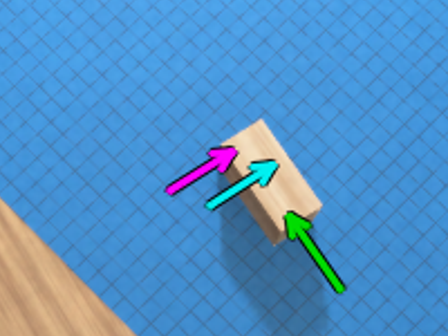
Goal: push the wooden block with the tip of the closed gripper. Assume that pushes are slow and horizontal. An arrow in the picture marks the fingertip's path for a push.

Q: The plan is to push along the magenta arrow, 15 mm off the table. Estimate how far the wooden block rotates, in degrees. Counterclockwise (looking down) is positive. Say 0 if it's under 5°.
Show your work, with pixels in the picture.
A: The push goes from (169, 190) to (232, 151).
In the picture, it goes mostly right.
The center of mass is at (267, 183).
The push's line passes above the center of mass.
Pushing right, above the center of mass, turns it clockwise.
Answer: -30
